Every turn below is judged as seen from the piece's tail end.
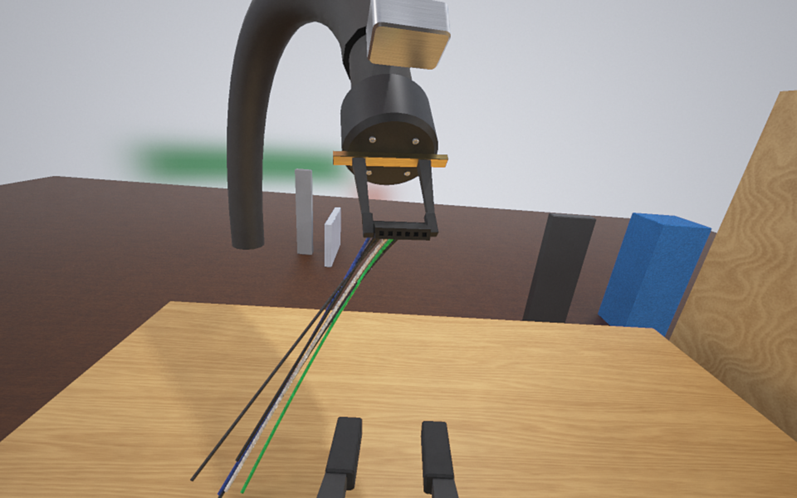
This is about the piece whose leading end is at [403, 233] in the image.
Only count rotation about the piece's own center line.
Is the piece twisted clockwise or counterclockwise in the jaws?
Counterclockwise
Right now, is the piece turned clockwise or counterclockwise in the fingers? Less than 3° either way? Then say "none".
none
